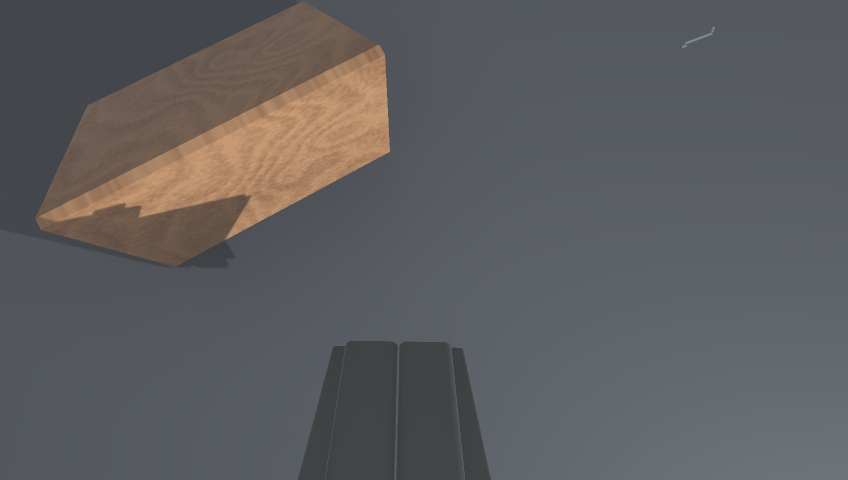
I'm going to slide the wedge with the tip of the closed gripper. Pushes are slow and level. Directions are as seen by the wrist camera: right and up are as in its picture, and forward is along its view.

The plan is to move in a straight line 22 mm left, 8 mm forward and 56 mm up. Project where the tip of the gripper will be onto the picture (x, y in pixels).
(276, 72)

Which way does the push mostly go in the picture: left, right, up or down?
up

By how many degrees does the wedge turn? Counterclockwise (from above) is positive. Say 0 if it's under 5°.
32

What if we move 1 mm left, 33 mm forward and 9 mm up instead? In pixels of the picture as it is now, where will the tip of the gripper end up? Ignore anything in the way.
(399, 314)

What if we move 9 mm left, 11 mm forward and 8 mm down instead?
(351, 421)
